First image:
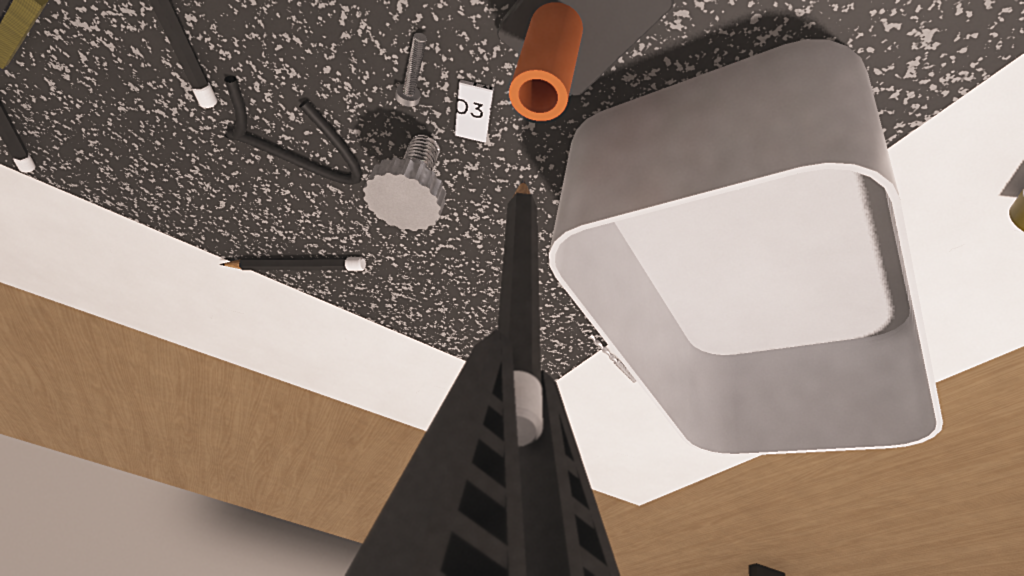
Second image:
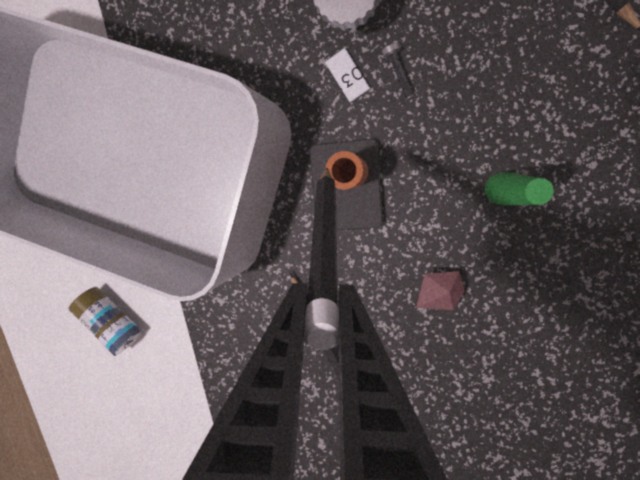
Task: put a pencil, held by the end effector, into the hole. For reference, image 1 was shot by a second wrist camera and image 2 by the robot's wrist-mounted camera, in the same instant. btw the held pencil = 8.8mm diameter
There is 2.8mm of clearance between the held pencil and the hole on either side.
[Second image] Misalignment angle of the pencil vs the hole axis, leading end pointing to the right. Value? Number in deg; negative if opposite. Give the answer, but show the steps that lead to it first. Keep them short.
Leading end at [327, 168]
50 mm back along its center line: [325, 217]
If it were straight, that would be at [304, 164]
The difference has a component of 18.6 px to the right
At about 2.69 px/mm, that's 18.6 / 2.69 = 6.9 mm
Its tail end leans asin(6.9 / 50) = 8° that way, so its leading end points to the left
Final answer: -8

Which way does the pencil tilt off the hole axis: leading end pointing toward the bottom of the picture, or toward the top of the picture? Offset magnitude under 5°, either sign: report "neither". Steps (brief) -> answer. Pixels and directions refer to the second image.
Leading end at [327, 168]
50 mm back along its center line: [325, 217]
If it were straight, that would be at [304, 164]
The difference has a component of 52.8 px toward the bottom of the picture
At about 2.75 px/mm, that's 52.8 / 2.75 = 19.2 mm
Its tail end leans asin(19.2 / 50) = 23° that way, so its leading end points toward the top of the picture
Final answer: up
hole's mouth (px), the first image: [538, 96]
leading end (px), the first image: [523, 181]
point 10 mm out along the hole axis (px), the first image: [533, 113]
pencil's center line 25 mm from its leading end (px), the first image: [522, 212]
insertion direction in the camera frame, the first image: [0.19, -0.78, 0.59]
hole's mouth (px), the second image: [343, 170]
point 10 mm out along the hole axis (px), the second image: [341, 170]
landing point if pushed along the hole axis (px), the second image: [339, 170]
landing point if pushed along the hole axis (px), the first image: [543, 101]

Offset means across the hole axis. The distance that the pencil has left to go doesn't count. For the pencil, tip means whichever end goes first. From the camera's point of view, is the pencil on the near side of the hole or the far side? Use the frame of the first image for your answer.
The far side.

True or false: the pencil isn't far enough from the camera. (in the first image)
False

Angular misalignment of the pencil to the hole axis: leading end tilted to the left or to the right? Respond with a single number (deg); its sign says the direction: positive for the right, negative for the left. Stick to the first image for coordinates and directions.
-4
